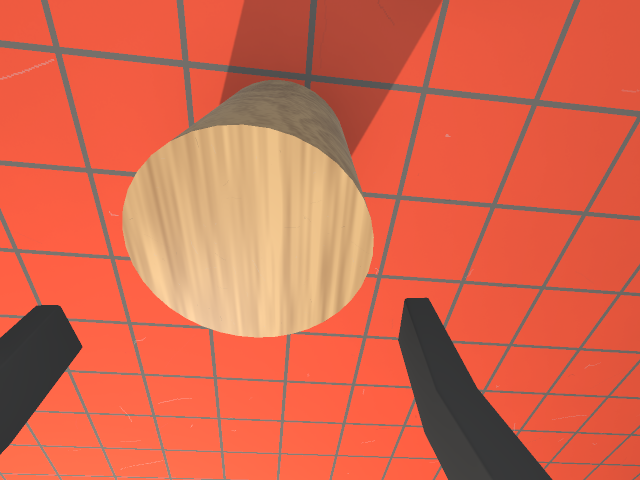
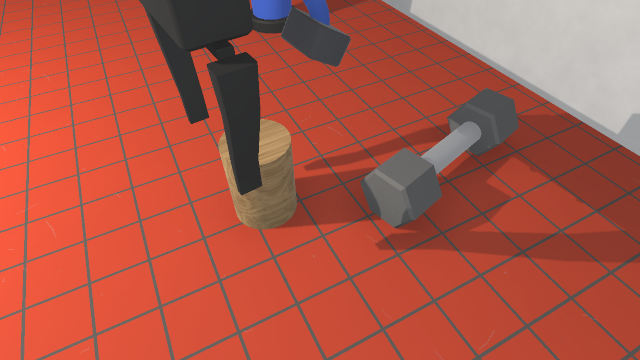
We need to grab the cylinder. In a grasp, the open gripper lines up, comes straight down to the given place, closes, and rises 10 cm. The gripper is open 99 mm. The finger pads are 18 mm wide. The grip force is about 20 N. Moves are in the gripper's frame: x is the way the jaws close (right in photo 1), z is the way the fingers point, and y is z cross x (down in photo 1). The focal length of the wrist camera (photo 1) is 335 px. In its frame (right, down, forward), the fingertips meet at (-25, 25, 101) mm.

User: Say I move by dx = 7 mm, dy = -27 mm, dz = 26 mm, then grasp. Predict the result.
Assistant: It's held firmly, and lifts cleanly.
